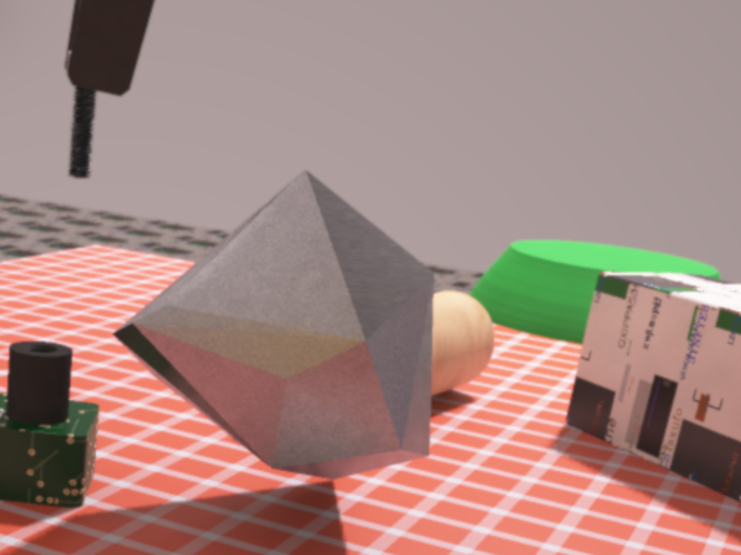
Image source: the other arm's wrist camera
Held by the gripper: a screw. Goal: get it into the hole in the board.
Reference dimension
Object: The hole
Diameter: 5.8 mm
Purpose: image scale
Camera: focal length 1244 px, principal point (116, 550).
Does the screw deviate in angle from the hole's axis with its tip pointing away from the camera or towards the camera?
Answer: away
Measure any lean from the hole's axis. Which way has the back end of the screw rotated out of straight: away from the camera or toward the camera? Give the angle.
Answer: Toward the camera, 6°
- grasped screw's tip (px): (79, 176)
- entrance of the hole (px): (41, 348)
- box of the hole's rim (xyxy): [28, 345, 54, 351]
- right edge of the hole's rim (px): (54, 349)
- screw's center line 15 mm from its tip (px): (84, 102)
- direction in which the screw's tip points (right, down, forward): [-0.09, 0.88, 0.48]
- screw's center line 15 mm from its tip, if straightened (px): (84, 101)
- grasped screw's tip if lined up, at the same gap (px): (51, 174)
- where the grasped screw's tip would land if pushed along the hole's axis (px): (67, 350)
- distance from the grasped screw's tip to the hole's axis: 6 mm
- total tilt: 6°
